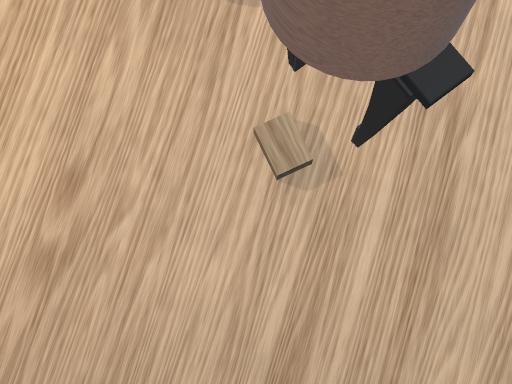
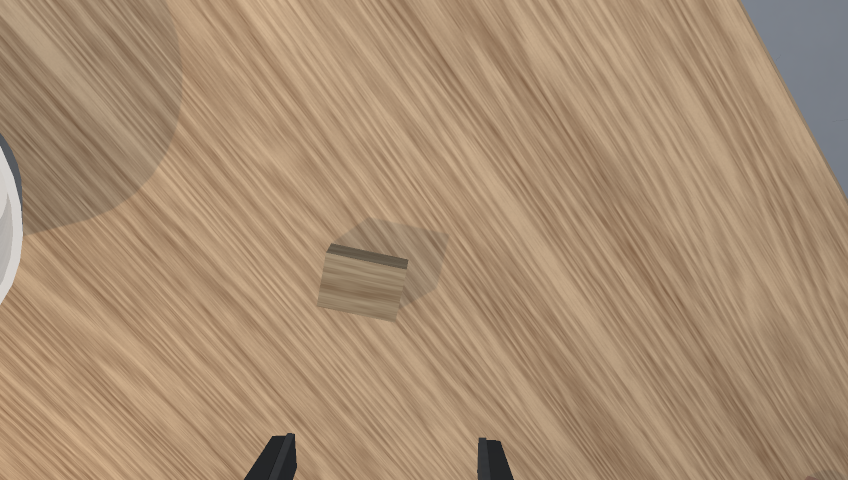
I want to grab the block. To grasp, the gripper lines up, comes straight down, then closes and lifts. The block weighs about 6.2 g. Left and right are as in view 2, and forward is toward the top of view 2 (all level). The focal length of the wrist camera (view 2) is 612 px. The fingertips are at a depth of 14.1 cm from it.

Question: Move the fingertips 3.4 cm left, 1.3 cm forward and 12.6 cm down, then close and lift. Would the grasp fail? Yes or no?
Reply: Yes

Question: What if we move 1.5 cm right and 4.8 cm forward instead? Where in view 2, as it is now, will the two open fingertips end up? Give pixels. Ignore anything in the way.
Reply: (352, 253) and (556, 256)

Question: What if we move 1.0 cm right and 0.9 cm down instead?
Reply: (343, 428) and (515, 432)
